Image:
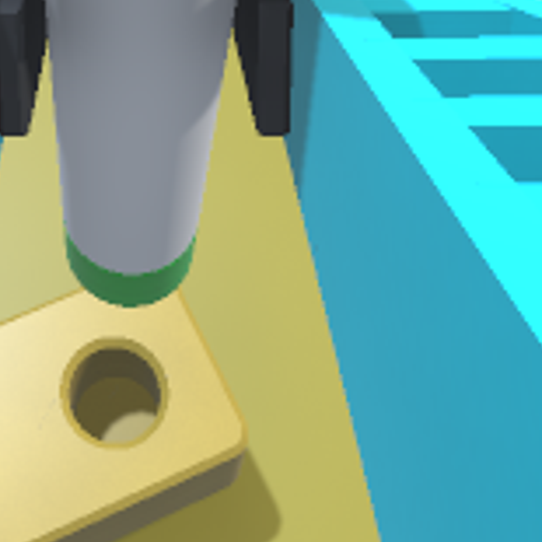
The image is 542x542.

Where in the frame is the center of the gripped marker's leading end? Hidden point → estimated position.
[129, 246]
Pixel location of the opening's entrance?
[114, 391]
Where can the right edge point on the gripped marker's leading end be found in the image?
[185, 243]
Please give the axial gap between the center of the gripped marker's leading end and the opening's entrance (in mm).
83.2 mm
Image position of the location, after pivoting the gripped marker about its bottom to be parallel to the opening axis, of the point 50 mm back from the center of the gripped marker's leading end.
[120, 45]
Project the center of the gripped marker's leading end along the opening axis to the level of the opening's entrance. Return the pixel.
[136, 414]
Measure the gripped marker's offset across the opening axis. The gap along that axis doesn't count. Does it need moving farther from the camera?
Yes.
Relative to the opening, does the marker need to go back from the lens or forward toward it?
Back from the lens, 4.5 mm.
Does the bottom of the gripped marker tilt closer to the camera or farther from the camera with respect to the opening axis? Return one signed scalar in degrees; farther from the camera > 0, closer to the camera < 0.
1
